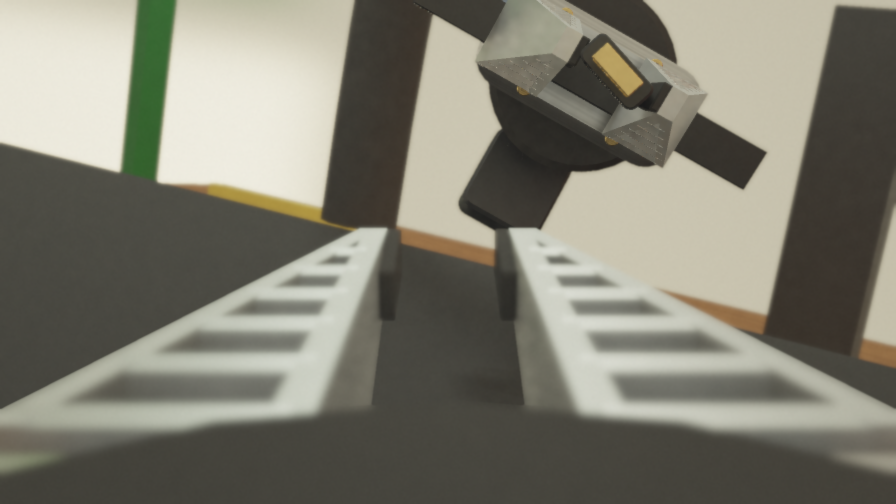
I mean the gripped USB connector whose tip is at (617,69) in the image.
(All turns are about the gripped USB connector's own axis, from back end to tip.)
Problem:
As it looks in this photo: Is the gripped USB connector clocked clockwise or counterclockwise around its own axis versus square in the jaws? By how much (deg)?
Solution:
18 degrees clockwise

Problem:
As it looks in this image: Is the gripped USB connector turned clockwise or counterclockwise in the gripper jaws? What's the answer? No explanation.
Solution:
clockwise

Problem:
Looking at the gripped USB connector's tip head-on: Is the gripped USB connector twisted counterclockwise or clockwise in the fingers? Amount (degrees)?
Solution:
18 degrees clockwise

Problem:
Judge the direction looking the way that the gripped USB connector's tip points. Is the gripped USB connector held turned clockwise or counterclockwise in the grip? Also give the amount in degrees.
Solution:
18 degrees counterclockwise
